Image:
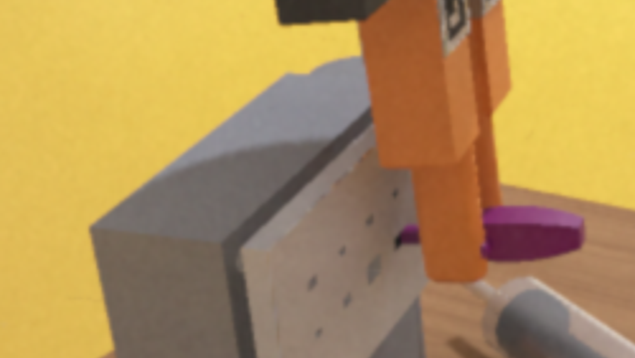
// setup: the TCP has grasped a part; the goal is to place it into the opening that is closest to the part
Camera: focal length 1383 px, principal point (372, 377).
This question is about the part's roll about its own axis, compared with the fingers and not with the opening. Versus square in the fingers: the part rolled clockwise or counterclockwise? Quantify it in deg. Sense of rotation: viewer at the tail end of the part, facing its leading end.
Hard to tell from this view: somewhere between 11° clockwise and 44° counterclockwise. A closer look or another angle would help.
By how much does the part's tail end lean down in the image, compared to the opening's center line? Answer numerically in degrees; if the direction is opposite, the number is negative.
-6
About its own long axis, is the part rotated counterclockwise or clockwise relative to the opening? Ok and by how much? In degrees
Hard to tell from this view: probably between 18° clockwise and 36° counterclockwise. I'd look again from closer, or from another side.
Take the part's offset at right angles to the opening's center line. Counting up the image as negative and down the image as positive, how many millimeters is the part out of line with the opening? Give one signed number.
-1 mm
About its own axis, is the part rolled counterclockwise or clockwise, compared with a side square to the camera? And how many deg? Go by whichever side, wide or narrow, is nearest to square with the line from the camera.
Unclear from this view: probably between 25° clockwise and 30° counterclockwise. A closer look or another angle would help.
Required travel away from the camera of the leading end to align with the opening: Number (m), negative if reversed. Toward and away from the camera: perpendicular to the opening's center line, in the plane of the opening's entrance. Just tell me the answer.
0.000
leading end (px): (403, 234)
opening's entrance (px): (399, 240)
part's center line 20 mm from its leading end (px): (494, 233)
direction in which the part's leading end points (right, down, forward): [-0.94, -0.03, 0.35]
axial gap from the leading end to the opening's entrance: 0.001 m
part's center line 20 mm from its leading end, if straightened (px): (492, 244)
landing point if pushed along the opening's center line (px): (399, 234)
